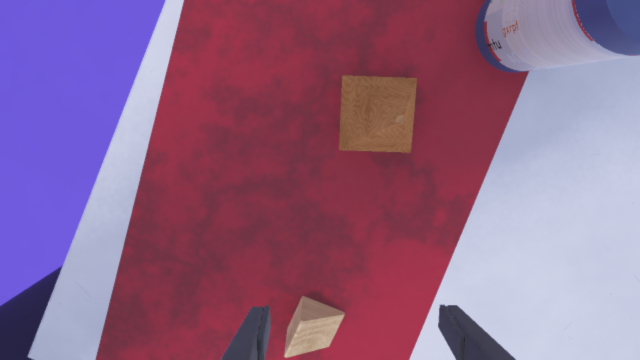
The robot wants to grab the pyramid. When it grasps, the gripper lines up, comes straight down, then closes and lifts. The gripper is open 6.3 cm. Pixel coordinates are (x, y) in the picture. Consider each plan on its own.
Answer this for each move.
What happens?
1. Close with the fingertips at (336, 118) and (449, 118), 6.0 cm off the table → It's held firmly, and lifts cleanly.
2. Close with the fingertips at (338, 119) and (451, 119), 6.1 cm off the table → It's held firmly, and lifts cleanly.
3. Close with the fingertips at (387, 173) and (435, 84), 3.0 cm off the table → It slips out as the fingers close.
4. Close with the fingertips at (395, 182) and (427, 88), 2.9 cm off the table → It slips out as the fingers close.
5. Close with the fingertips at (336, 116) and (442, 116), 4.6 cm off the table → It's held firmly, and lifts cleanly.
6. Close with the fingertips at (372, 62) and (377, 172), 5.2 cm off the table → It's held firmly, and lifts cleanly.
